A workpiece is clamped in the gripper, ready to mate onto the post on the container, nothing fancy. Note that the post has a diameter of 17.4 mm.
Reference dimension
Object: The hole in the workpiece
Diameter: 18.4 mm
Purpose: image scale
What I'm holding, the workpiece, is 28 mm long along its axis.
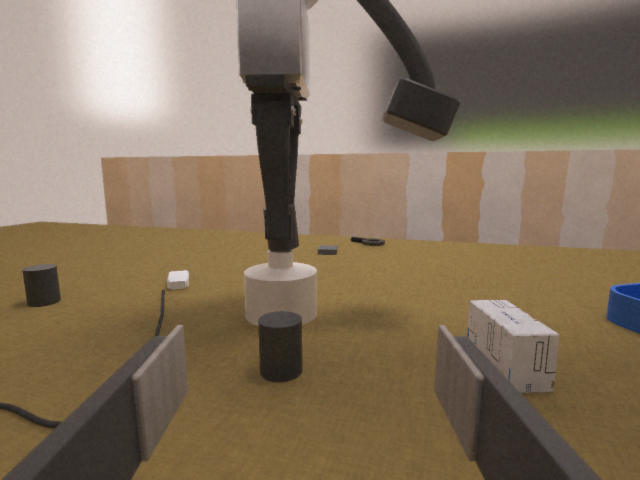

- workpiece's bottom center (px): [283, 247]
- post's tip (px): [280, 250]
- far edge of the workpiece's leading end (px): [283, 243]
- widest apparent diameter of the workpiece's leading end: 31 px
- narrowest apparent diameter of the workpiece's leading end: 8 px
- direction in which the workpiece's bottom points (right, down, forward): [0.10, 0.97, 0.24]
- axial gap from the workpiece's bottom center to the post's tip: 2.0 mm
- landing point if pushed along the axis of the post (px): [283, 249]

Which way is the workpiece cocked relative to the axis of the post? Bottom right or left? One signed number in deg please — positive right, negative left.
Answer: 6

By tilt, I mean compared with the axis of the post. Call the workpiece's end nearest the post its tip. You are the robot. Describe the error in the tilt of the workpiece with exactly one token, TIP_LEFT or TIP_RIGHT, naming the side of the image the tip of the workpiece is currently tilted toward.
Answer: TIP_RIGHT

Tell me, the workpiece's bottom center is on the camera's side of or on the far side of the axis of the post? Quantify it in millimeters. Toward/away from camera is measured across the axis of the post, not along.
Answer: Can't tell exactly from this view: somewhere between 5.0 mm to the camera's side and 10.0 mm to the far side. I'd look again from closer, or from another side.

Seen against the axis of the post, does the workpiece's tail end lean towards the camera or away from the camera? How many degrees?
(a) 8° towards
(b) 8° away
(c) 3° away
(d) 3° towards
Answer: d

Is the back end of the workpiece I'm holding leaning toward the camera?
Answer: Yes.
